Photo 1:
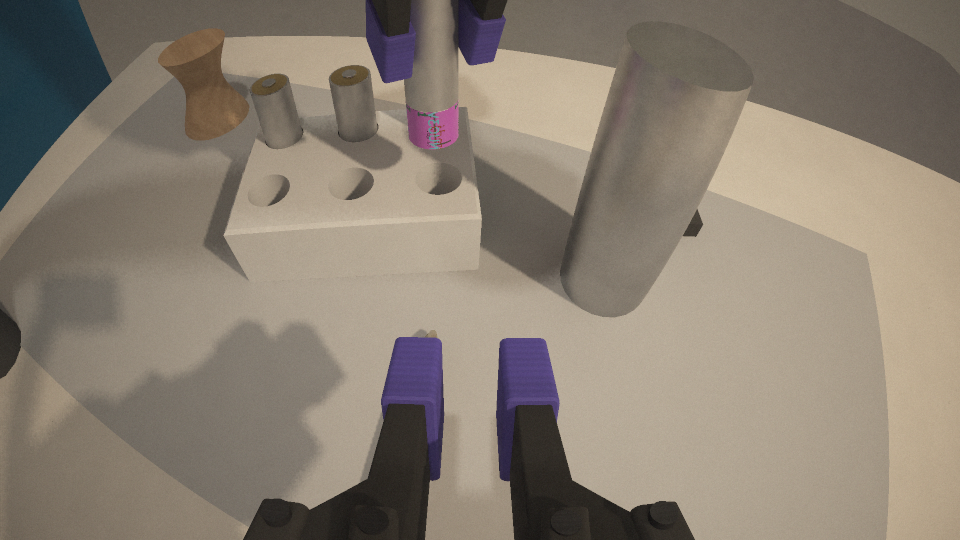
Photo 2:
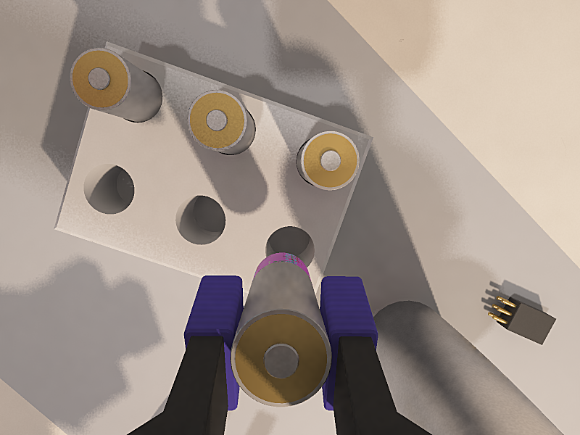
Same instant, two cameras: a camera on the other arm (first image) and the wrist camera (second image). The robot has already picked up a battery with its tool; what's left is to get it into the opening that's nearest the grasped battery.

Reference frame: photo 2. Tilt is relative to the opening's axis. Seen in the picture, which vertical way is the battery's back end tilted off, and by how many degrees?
Up, 3°
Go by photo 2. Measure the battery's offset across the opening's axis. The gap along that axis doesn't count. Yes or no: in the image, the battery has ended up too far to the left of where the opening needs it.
Yes
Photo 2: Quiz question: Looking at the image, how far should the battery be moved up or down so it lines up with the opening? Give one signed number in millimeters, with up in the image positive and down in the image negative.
+4.8 mm
